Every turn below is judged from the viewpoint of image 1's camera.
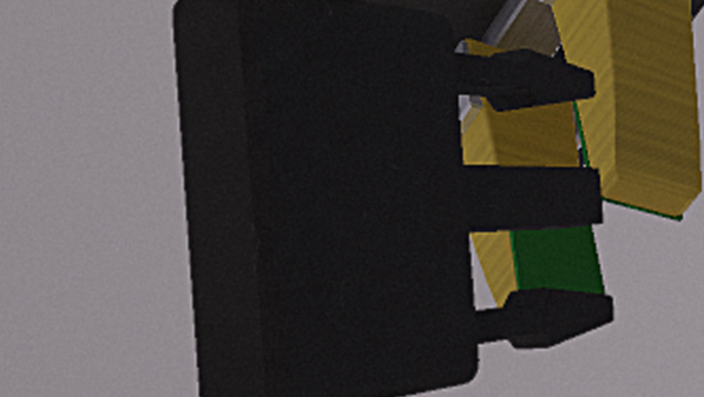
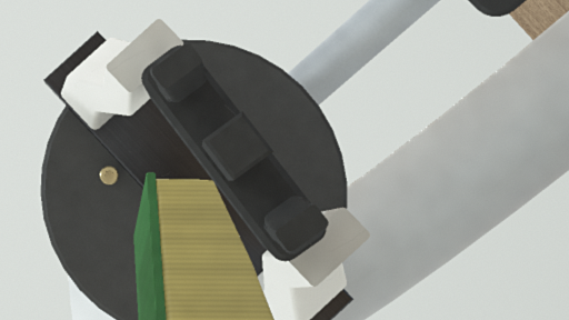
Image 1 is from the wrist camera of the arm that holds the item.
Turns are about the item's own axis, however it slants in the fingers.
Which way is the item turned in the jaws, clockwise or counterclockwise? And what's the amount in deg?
6 degrees counterclockwise
